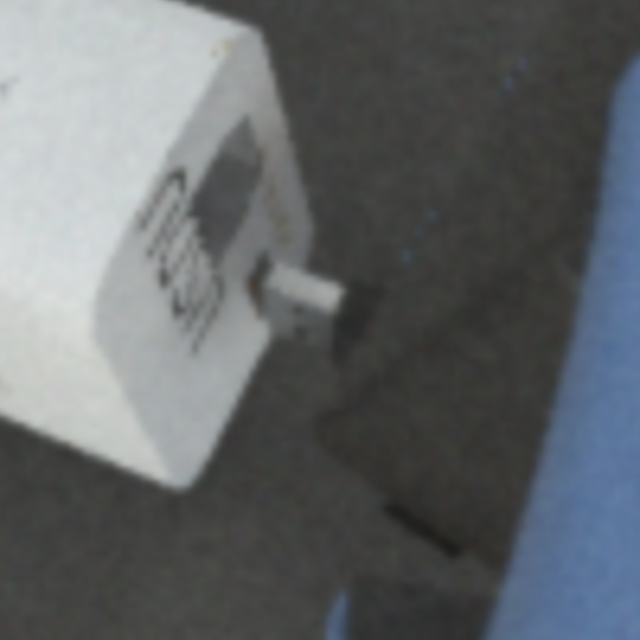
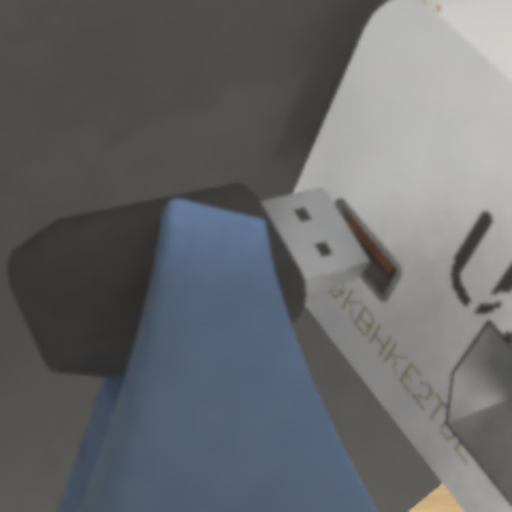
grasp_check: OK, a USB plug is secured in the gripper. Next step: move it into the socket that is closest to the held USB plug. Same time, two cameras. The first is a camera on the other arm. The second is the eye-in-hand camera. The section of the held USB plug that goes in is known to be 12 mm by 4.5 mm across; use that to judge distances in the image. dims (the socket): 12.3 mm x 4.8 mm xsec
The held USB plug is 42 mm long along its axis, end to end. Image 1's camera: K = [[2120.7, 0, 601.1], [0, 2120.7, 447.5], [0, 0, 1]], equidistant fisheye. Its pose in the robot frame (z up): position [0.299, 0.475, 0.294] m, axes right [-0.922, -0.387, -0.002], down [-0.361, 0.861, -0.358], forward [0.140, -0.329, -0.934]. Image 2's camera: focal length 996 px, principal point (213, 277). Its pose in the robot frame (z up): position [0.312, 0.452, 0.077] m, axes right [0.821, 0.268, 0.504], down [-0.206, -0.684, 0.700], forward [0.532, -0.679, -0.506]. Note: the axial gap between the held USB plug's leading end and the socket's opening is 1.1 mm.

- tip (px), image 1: (271, 297)
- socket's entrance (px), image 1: (261, 285)
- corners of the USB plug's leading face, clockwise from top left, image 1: (276, 261), (281, 309), (267, 332), (261, 284)
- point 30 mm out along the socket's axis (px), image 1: (450, 358)
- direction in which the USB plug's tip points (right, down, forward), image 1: [-0.92, -0.36, 0.15]
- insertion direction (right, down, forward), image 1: [-0.92, -0.36, 0.14]
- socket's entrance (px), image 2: (361, 249)
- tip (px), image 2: (339, 233)
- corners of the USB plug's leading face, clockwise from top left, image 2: (324, 185), (372, 262), (355, 281), (309, 206)
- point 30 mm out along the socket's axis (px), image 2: (158, 301)
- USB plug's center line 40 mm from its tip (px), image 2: (55, 305)
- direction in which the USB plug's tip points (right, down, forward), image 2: [0.82, -0.21, 0.53]
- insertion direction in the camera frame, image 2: [0.82, -0.21, 0.53]
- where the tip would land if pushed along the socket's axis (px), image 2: (346, 231)
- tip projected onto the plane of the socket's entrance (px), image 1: (265, 294)

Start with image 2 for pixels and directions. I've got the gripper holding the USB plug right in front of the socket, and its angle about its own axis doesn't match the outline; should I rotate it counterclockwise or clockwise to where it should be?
Rotate it 11.0° counterclockwise.

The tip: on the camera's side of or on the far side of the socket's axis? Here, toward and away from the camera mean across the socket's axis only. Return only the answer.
far side

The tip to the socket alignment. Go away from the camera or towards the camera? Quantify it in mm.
towards, 2 mm
